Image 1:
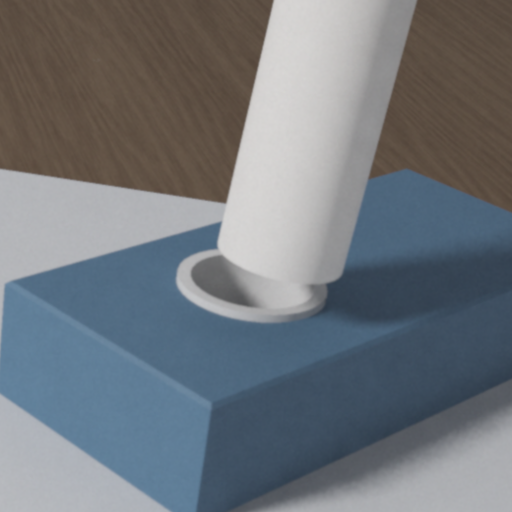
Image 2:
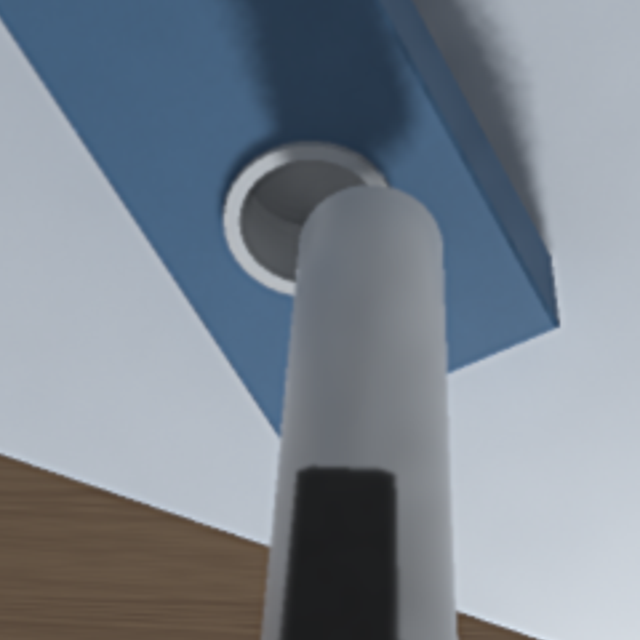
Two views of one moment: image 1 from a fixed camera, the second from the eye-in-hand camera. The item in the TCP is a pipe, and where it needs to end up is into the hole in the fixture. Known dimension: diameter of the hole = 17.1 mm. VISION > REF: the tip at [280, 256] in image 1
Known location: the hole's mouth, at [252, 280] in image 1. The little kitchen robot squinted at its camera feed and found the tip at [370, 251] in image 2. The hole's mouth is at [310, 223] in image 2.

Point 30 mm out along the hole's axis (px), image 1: [285, 68]
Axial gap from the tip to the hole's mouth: 7 mm
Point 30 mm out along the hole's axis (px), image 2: [304, 365]
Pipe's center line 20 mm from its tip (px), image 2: [368, 332]
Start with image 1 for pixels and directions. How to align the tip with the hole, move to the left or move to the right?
Left
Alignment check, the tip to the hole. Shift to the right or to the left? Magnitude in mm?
Left, 3 mm
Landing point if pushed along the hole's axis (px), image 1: [272, 303]
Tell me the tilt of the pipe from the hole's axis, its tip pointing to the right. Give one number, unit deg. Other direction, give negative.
-4.6
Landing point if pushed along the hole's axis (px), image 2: [370, 220]
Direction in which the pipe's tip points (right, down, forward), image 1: [-0.19, 0.89, 0.42]
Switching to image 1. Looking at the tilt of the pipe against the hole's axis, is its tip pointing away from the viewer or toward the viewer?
Toward
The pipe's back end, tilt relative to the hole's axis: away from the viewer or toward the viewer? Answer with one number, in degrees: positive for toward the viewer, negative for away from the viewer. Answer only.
-2.7
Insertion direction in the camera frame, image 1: [-0.11, 0.88, 0.46]
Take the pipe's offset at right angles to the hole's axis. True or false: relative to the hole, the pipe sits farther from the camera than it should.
False
